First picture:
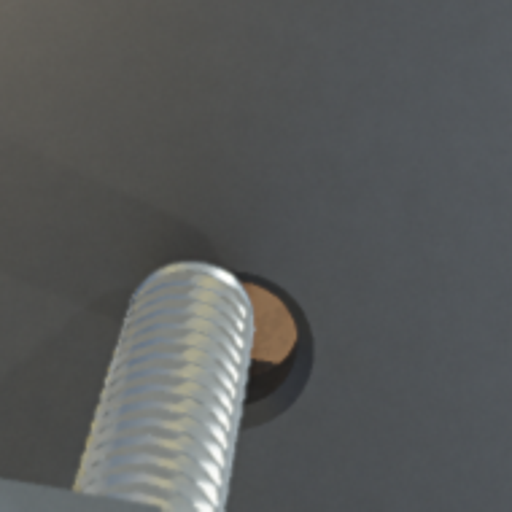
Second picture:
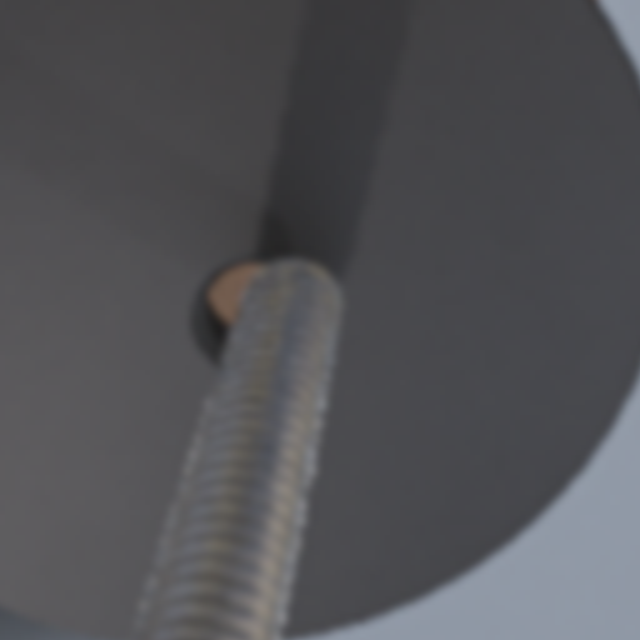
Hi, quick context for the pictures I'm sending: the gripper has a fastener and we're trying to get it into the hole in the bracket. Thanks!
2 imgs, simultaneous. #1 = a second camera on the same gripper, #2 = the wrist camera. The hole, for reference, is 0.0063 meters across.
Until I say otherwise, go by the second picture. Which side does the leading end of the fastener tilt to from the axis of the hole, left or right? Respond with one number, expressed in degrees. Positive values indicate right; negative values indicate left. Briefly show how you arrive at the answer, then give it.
Leading end at [292, 302]
20 mm back along its center line: [234, 530]
If it were straight, that would be at [289, 526]
The difference has a component of 54.8 px left
At about 22.18 px/mm, that's 54.8 / 22.18 = 2.5 mm
Its rear end leans asin(2.5 / 20) = 7° that way, so its leading end points right
Answer: 7
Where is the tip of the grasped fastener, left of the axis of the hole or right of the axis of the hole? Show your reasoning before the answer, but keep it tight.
Leading end at [292, 302], hole at [256, 317]
Gap along the axis ≈ 2.3 mm
Pushed straight in, it lands at [293, 282]
Its miss has a component of 35.6 px right
Scale that way ≈ 16.75 px/mm
Offset = 35.6 / 16.75 = 2.1 mm
Answer: right
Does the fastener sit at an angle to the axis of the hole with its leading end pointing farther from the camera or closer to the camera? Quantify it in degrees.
1° closer
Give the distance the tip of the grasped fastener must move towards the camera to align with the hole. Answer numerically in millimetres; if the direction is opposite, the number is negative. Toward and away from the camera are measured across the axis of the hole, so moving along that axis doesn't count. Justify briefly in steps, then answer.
The second picture: leading end at [292, 302], hole at [256, 317]
The first picture: leading end at [191, 316], hole at [231, 351]
Let g be the gap along the axis, d the offset away from the second picture's camera, and s the offset to the right in the second picture
s ≈ 2.1 mm
In the second picture it looks -0.9 mm out along the axis: 0.5 g + 0.87 d - 0.02 s = -0.9
In the first picture it looks -2.1 mm across the axis (right is positive): 1.0 d + 0.1 s = -2.1
Solving: g = 2.3 mm, d = -2.3 mm
Answer: -2.3
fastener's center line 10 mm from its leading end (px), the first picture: [163, 439]
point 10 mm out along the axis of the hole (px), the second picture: [250, 414]
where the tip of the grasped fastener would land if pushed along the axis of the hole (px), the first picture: [196, 297]
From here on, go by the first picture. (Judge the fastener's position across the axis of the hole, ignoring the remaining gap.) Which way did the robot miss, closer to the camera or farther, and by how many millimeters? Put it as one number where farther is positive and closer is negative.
-2.3 mm
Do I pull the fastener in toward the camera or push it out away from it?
Push it out away from the camera, 2.3 mm.
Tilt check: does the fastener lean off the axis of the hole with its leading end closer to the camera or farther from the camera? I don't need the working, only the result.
closer
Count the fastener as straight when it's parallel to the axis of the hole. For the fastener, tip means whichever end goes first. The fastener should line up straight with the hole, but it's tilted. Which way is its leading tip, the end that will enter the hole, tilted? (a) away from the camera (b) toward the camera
b
